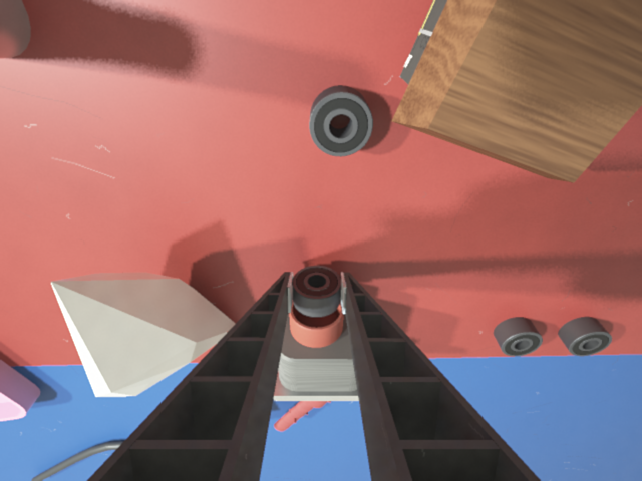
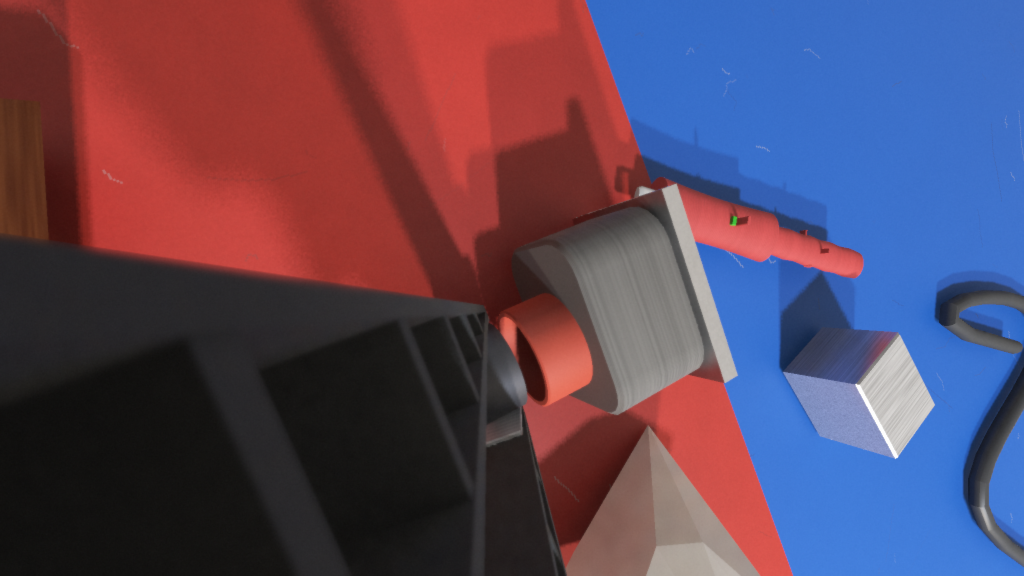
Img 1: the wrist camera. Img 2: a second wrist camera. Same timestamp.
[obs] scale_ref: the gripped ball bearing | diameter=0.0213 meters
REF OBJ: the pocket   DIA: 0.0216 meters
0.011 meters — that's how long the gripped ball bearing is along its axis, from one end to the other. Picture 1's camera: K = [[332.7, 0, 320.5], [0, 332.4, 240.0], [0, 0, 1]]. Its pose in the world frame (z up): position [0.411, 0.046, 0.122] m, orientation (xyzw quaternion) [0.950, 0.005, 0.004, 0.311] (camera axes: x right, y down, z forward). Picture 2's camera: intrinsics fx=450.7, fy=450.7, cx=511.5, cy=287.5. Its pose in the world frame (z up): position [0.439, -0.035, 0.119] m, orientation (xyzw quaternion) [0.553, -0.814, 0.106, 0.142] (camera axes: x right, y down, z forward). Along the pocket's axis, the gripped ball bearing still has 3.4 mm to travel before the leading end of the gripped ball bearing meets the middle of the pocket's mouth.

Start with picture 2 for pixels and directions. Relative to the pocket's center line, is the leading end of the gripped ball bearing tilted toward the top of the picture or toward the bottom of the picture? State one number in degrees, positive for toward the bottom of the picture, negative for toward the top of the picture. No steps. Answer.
0.0

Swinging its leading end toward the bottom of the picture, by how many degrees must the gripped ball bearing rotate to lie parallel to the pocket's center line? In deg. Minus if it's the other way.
0.0

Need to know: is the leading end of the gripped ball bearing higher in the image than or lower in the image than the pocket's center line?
higher

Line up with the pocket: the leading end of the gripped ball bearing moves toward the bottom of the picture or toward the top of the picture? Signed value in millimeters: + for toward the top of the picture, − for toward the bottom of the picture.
-1

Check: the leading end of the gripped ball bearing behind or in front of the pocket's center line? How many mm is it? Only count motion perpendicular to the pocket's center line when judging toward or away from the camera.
2 mm behind

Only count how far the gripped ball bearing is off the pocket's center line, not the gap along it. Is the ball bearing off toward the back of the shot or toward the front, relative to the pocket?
Toward the back
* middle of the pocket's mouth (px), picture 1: [316, 308]
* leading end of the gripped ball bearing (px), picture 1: [316, 298]
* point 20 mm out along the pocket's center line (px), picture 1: [316, 274]
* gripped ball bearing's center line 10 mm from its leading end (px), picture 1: [316, 281]
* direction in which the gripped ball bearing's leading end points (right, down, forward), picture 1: [-0.01, 0.81, 0.59]
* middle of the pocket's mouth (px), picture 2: [521, 359]
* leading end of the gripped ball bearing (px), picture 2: [504, 363]
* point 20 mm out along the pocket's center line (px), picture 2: [443, 397]
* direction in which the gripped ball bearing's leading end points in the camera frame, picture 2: [0.87, -0.37, 0.33]
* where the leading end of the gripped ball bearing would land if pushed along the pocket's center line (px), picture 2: [517, 357]
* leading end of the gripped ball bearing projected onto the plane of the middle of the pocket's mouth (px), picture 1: [316, 303]
